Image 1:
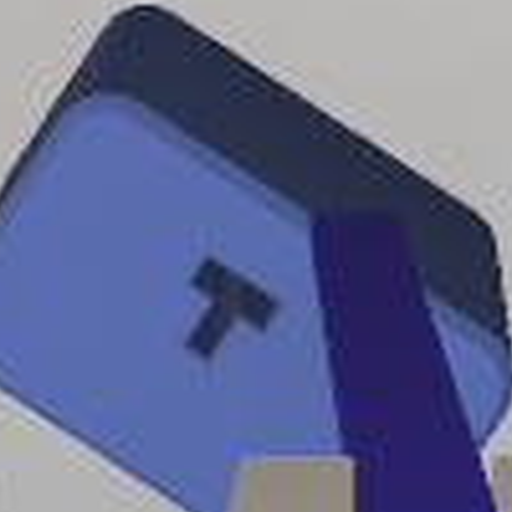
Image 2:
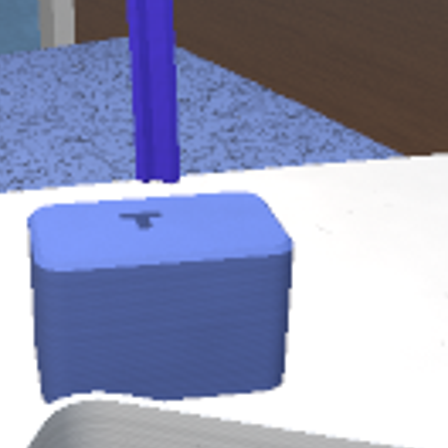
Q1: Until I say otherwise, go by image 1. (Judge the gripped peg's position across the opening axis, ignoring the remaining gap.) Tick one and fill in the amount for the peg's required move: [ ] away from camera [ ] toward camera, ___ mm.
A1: Away from camera, 10.0 mm
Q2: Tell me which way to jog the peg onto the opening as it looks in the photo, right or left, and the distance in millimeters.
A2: Left, 13.8 millimeters
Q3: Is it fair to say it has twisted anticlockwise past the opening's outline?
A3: Yes
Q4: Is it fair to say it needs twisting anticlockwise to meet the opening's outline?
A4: No
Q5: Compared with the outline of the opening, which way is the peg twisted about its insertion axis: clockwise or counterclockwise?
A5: It's twisted counterclockwise.
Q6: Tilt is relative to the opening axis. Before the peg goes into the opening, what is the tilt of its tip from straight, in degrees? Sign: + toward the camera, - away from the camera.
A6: -8°
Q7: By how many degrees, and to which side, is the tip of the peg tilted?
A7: 3° to the left
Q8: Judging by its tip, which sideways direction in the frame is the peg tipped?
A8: Left
